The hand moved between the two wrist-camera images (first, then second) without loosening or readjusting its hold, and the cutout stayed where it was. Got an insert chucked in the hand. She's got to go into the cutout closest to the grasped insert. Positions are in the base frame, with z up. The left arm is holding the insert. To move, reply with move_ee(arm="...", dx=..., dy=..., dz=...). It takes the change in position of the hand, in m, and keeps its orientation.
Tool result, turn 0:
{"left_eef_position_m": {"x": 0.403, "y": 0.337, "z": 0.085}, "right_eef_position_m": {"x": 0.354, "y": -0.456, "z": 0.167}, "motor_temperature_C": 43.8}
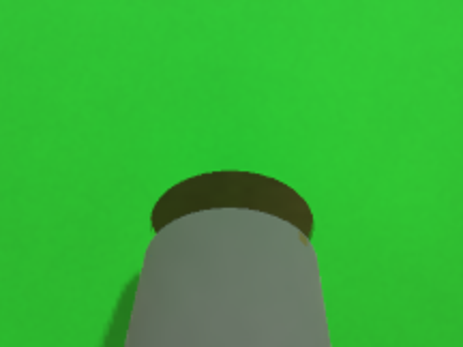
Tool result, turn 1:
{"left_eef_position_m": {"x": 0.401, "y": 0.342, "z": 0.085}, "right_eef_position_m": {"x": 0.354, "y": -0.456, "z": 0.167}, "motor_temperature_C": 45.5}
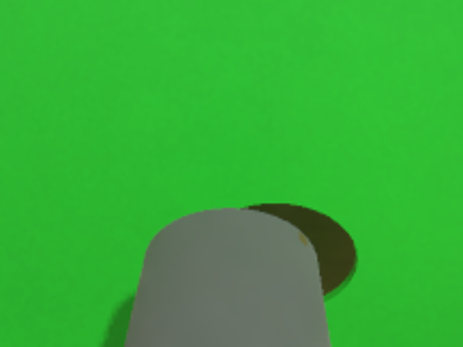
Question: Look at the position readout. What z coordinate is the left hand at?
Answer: 0.085 m
